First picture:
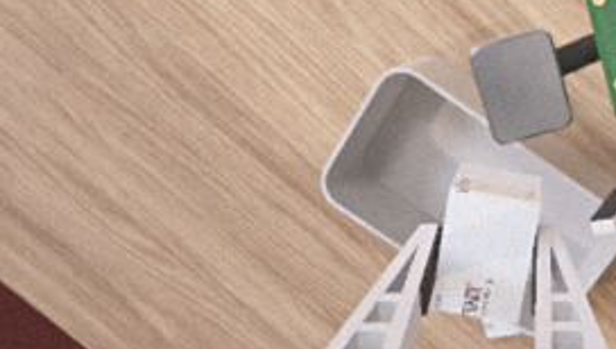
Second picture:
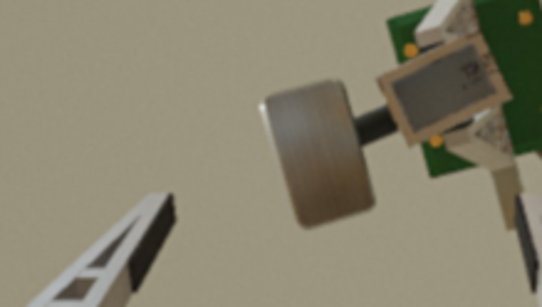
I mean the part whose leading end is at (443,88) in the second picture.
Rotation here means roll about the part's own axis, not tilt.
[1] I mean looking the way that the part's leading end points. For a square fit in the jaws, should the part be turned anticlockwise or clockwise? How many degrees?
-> 11° anticlockwise
